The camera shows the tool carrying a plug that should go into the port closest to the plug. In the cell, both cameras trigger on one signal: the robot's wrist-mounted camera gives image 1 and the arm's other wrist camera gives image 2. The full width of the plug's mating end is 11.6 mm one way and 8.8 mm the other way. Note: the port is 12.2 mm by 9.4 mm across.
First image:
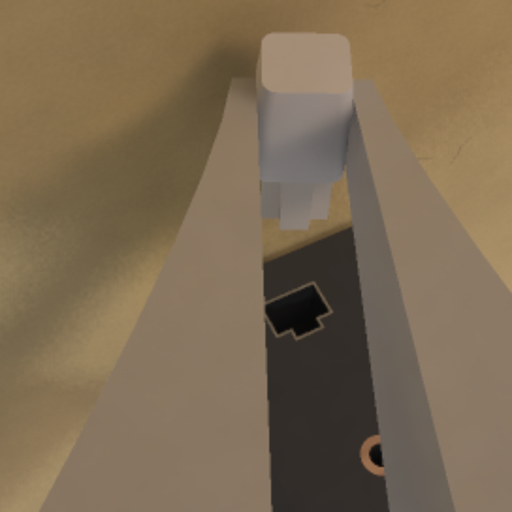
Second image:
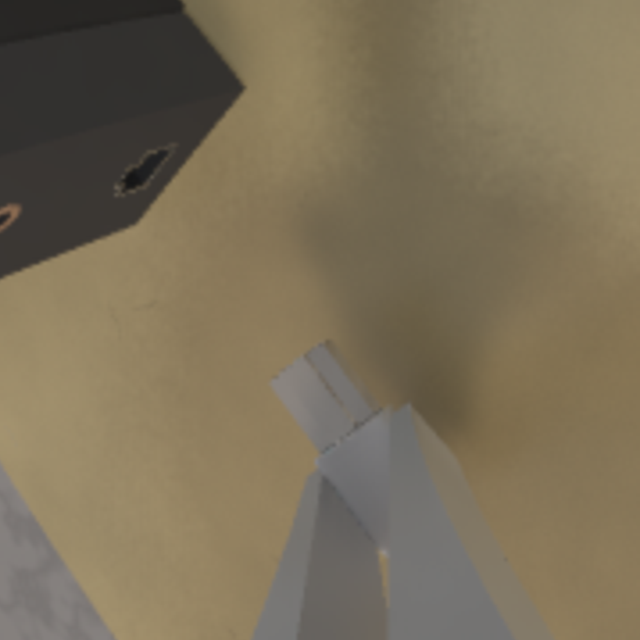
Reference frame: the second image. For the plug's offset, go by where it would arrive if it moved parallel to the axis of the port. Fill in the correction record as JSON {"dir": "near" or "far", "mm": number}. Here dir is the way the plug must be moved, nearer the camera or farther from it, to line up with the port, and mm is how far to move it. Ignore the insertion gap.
{"dir": "far", "mm": 4.3}
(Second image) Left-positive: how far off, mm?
-1.9 mm
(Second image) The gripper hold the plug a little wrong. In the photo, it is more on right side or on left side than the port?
Right side
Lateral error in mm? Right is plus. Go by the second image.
1.9 mm
